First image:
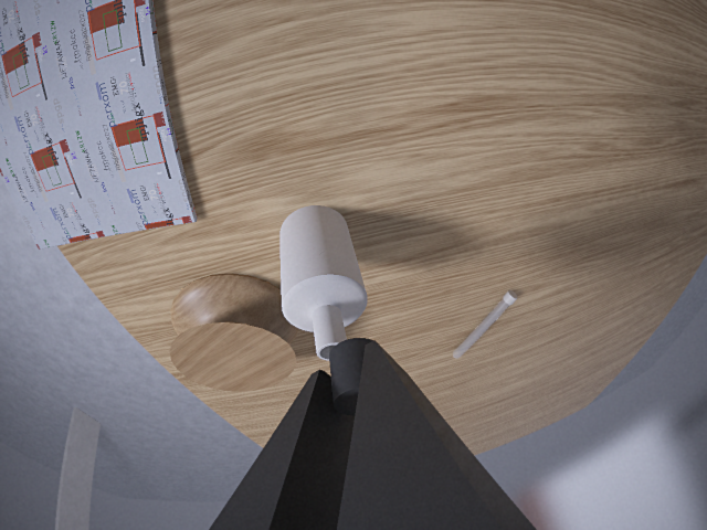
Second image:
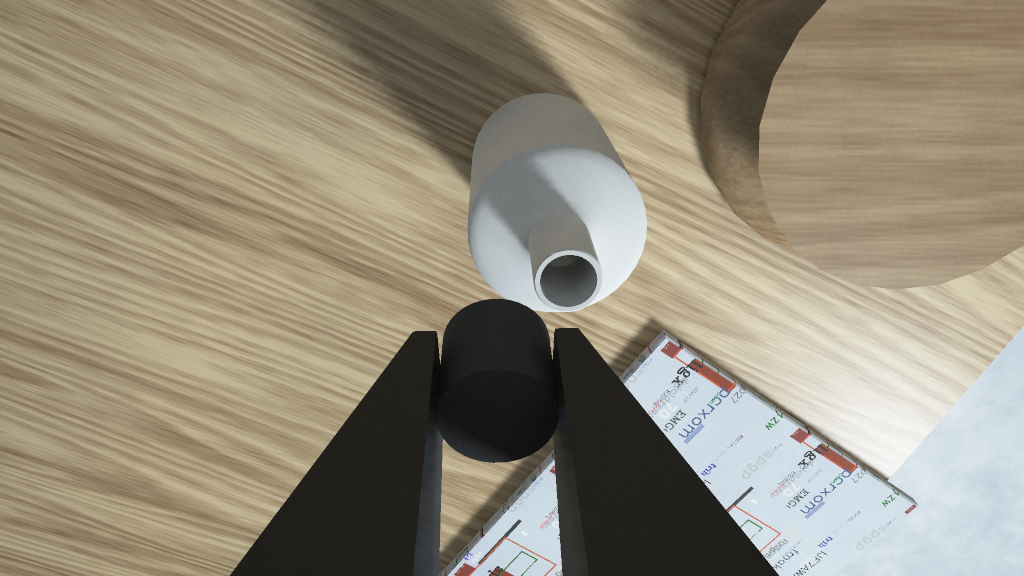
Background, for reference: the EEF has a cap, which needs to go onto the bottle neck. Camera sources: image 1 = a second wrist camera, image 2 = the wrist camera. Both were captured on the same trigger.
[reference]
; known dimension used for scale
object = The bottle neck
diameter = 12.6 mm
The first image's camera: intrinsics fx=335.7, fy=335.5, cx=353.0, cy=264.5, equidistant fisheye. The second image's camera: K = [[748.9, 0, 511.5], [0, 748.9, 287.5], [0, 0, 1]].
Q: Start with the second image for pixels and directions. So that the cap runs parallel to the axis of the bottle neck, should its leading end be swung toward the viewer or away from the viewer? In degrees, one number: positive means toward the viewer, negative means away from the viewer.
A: -6
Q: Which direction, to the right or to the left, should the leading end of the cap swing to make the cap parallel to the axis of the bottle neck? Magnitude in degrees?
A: 1° left
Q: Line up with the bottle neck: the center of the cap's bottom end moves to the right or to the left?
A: right
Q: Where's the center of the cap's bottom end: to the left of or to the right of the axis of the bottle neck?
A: left
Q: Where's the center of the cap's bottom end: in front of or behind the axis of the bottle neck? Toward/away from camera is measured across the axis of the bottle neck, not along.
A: behind
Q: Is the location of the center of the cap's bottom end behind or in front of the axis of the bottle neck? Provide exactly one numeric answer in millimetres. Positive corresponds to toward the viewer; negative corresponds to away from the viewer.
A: -4.9
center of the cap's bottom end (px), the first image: (355, 354)
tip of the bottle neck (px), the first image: (332, 352)
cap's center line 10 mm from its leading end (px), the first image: (359, 378)
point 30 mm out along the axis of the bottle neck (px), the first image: (345, 423)
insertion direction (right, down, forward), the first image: [-0.18, -0.66, 0.73]
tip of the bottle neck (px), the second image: (568, 281)
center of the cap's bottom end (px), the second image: (496, 342)
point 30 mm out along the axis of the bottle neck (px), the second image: (589, 369)
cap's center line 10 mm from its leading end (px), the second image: (496, 379)
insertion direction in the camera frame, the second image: [-0.03, -0.43, 0.90]
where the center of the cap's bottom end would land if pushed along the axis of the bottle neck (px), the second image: (495, 314)
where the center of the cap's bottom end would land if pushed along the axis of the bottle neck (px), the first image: (350, 330)
